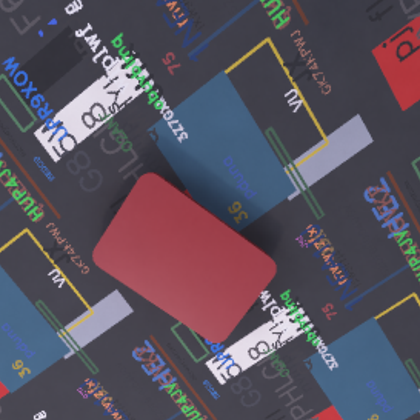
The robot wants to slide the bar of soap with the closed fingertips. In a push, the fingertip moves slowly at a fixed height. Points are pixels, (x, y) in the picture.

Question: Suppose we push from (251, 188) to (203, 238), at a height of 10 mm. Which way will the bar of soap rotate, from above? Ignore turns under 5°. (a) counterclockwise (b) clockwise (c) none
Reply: c
